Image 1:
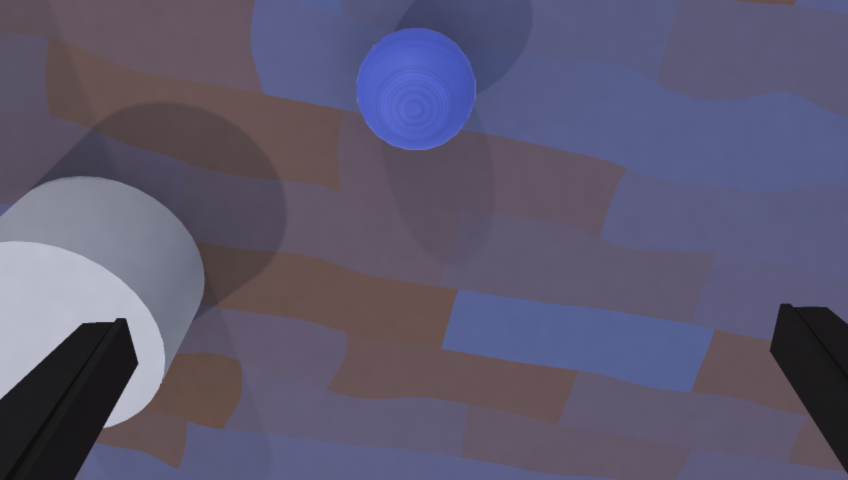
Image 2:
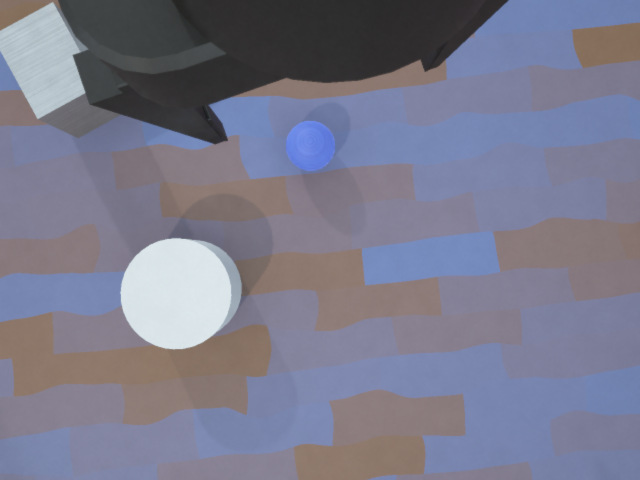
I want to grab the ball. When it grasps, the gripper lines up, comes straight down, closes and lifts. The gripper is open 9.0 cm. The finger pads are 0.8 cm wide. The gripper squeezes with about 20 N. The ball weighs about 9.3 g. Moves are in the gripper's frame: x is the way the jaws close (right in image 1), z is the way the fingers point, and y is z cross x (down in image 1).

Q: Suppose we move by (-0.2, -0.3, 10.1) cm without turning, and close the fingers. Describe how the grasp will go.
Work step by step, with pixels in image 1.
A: Open fingertips: (263, 95) and (613, 84)
Their height above the table: 1.8 cm
Way in: clear.
The fingers overlap it by 1.3 cm from their tips.
Width at the pads: 2.9 cm
Once gripped, the pads press on it about 10° from head-on.
Weight: about 9.3 g
Center of mass: (416, 89), 0.1 cm horizontally from the middle of where it's gripped
The pads can hold that.
Answer: It's held firmly, and lifts cleanly.
